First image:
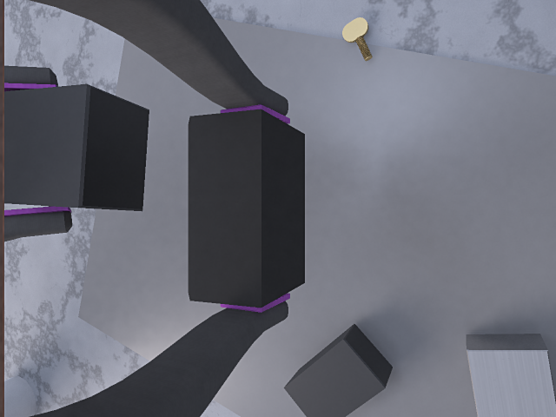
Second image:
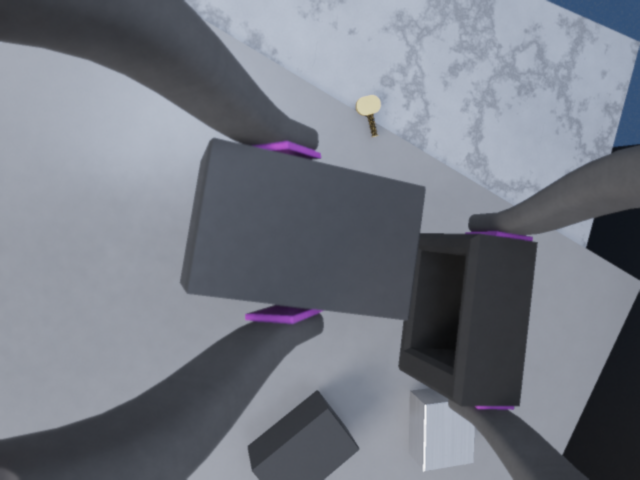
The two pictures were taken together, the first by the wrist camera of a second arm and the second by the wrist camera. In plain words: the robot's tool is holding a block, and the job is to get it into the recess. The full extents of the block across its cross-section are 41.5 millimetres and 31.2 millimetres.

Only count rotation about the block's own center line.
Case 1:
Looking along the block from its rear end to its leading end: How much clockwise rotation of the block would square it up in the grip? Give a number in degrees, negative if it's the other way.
2
